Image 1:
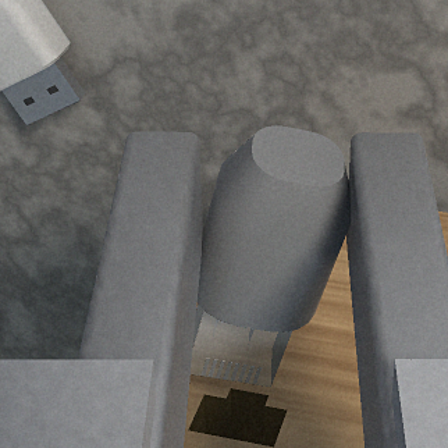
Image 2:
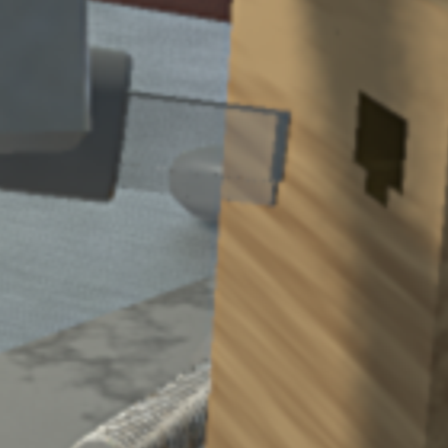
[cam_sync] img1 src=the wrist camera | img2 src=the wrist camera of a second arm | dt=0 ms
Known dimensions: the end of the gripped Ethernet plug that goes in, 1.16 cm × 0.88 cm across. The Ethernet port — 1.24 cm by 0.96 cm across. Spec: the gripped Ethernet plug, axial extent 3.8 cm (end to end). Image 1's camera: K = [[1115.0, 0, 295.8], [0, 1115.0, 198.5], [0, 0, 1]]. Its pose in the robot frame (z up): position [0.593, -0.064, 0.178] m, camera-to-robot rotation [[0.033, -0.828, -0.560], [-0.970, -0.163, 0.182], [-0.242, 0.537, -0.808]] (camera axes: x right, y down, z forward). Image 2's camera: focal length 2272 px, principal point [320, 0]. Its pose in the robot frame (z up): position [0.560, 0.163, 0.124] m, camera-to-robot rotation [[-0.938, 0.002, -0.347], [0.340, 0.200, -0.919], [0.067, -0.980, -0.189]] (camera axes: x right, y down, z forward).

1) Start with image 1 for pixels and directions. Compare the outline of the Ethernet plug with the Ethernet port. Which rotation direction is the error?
Counterclockwise

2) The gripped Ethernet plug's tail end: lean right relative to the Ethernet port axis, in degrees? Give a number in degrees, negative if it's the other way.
13

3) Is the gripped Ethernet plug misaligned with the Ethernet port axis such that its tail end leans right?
yes

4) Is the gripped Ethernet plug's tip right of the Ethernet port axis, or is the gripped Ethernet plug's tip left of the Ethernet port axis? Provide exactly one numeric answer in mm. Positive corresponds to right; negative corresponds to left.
-1.0

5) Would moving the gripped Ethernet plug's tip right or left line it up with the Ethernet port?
right

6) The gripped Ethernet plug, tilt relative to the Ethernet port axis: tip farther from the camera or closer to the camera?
farther

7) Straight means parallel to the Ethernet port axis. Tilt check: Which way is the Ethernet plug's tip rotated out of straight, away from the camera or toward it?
The tip is rotated 10° away from the camera.
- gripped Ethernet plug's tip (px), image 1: [229, 362]
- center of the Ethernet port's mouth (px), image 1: [238, 420]
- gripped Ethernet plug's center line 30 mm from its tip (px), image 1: [282, 204]
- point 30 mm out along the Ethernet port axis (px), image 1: [234, 247]
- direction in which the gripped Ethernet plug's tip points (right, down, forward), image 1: [-0.25, 0.71, 0.66]
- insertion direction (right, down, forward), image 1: [-0.01, 0.83, 0.56]
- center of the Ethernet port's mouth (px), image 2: [380, 141]
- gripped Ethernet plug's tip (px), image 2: [280, 147]
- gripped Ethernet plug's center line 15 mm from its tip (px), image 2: [121, 128]
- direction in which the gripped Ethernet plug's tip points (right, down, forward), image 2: [0.98, 0.13, 0.13]
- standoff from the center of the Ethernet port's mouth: 10.6 mm
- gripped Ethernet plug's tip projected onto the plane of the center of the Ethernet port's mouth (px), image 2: [384, 144]
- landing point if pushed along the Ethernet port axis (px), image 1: [230, 418]

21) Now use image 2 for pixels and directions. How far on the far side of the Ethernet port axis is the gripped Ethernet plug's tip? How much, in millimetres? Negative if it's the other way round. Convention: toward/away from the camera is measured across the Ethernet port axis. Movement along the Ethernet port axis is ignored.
-1.0

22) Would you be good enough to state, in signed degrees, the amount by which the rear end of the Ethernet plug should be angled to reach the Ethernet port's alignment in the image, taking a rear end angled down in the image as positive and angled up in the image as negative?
+9°
